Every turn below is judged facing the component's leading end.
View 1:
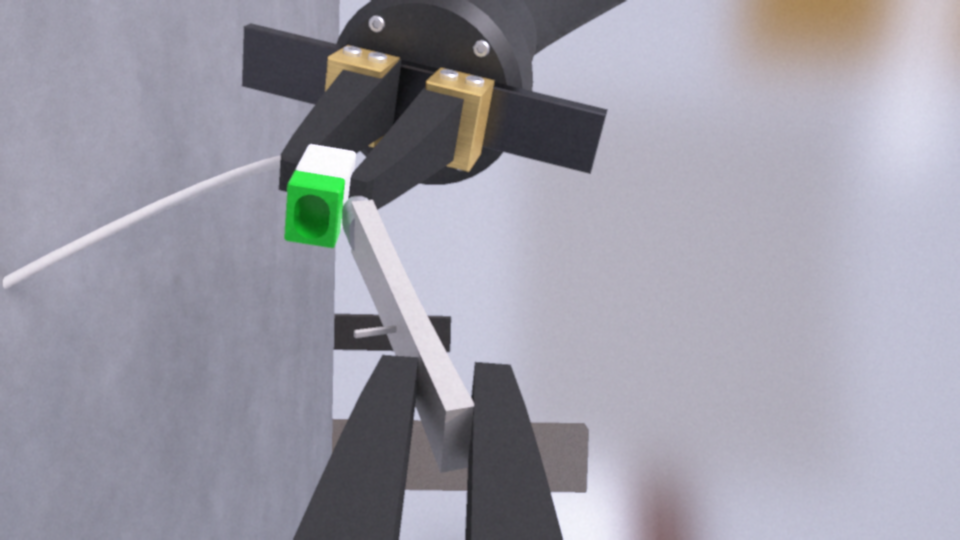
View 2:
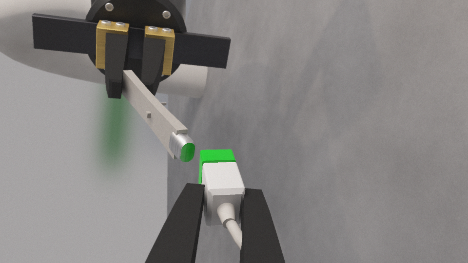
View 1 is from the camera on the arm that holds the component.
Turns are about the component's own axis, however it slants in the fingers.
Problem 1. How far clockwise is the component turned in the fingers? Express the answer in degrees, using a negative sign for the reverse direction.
-0.3
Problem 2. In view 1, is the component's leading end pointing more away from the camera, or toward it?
Away
